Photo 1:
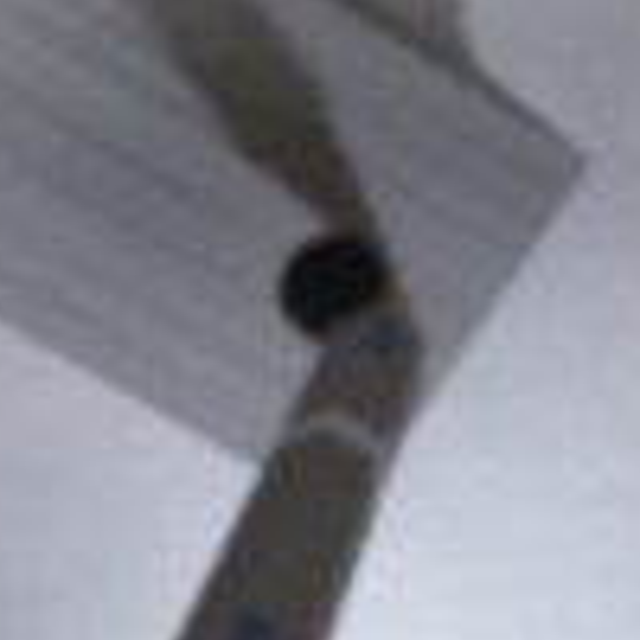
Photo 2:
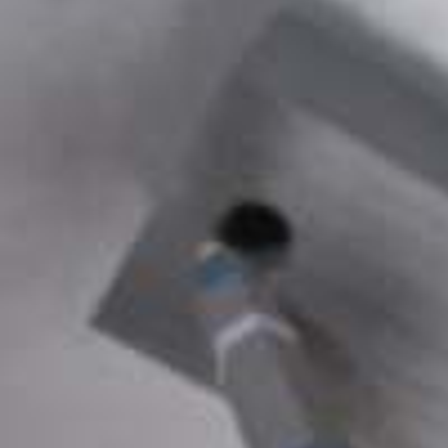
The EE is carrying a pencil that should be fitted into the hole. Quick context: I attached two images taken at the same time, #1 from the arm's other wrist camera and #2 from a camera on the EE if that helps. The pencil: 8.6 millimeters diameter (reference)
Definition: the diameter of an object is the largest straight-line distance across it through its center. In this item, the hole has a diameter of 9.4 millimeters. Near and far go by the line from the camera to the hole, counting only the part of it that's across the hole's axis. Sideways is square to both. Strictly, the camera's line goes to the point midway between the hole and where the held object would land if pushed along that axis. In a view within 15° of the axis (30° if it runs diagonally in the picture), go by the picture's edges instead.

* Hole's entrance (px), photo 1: [335, 288]

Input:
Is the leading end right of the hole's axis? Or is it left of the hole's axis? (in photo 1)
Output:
Right

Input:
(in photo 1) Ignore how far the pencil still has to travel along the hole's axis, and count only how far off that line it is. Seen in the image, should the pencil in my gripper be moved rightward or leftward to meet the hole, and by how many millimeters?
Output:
Leftward, 4.8 mm
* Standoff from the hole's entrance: 1.4 mm
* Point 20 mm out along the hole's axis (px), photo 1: [369, 353]
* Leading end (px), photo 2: [206, 241]

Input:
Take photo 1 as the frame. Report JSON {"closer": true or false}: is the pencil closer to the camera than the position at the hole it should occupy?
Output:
{"closer": false}

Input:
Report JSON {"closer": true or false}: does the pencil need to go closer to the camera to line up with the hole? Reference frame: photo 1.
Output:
{"closer": true}
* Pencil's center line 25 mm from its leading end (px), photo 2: [231, 297]
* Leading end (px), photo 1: [403, 295]
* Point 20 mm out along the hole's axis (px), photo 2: [230, 288]
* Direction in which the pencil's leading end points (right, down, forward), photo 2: [-0.27, -0.24, 0.93]

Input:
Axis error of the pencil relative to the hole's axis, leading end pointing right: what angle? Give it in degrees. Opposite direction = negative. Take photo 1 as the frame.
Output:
13.9

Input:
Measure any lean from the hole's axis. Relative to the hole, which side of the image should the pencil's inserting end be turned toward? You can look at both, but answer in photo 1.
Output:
Left
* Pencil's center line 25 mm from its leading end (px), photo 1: [367, 381]
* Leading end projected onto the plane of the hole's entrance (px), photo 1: [401, 291]
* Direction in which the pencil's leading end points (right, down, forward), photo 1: [0.27, -0.28, 0.92]
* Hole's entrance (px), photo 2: [254, 240]
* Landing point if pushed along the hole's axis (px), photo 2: [208, 238]

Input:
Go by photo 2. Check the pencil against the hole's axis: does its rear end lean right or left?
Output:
Right

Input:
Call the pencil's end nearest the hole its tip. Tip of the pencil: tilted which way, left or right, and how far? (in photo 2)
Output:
13.1° to the left
